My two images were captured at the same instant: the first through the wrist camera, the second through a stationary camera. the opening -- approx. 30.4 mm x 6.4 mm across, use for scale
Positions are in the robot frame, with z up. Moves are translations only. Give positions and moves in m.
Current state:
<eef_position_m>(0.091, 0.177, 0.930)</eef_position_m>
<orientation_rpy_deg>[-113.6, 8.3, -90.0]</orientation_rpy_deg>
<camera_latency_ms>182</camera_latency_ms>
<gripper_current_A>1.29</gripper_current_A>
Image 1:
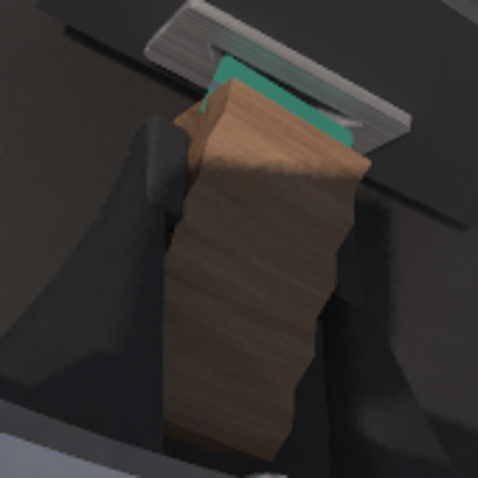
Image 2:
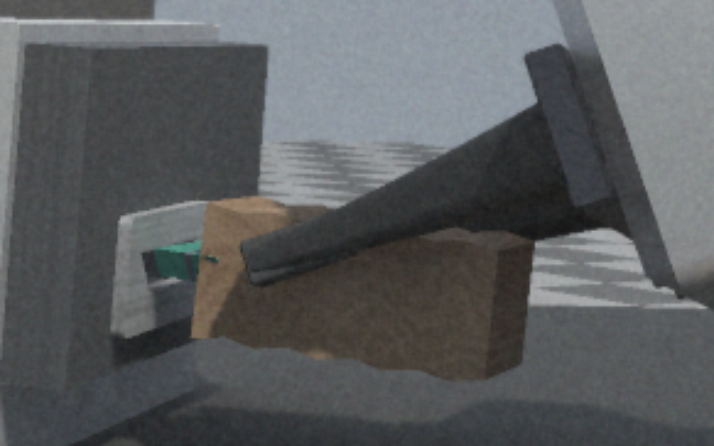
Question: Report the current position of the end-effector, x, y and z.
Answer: (0.091, 0.177, 0.930)
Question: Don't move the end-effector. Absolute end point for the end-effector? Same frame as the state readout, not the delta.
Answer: (0.091, 0.177, 0.930)
